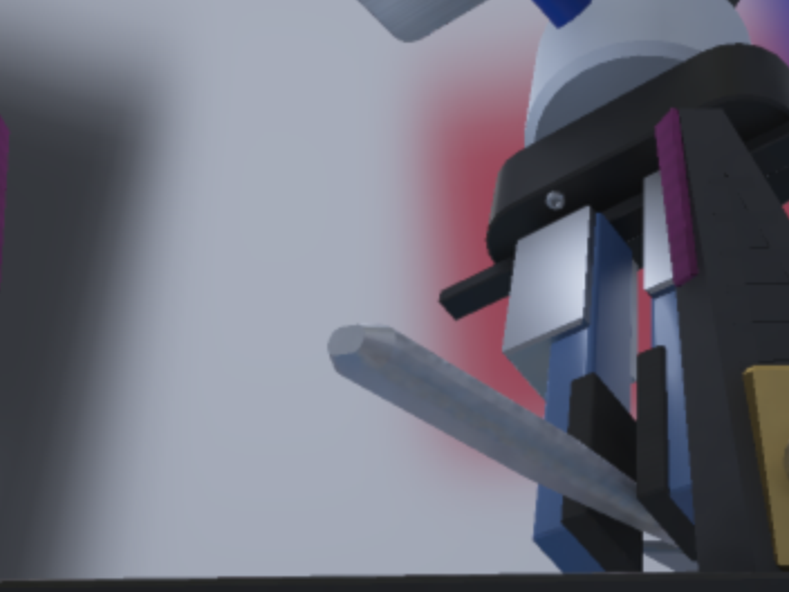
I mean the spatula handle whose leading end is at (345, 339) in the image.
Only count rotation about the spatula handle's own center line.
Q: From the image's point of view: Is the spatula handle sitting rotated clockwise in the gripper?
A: yes
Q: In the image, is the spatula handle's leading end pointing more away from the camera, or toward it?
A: toward
